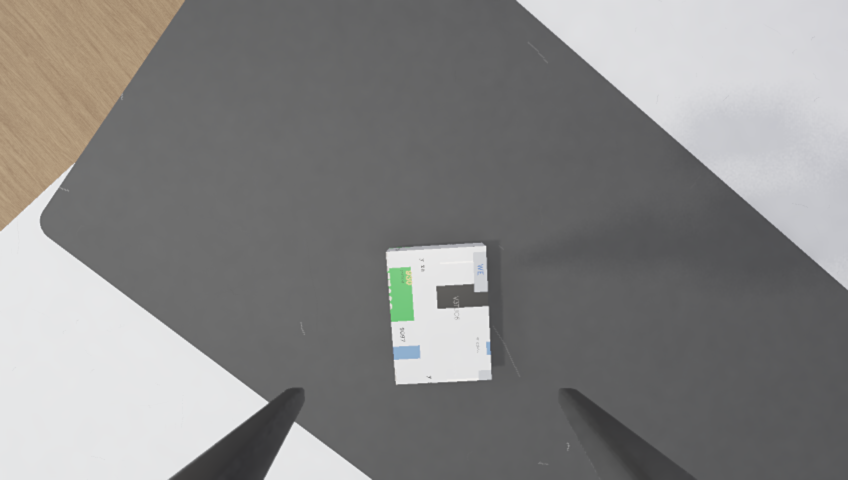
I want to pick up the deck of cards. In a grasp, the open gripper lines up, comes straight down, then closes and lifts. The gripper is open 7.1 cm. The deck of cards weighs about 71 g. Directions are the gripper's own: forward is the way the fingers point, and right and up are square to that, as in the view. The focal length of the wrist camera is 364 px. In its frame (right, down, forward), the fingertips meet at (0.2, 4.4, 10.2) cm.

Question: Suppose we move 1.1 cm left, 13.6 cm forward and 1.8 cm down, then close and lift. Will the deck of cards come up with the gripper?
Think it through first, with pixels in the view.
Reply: Open fingertips: (359, 310) and (467, 309)
Their height above the table: 0.5 cm
Way in: a finger hits the deck of cards at (471, 319).
Answer: No
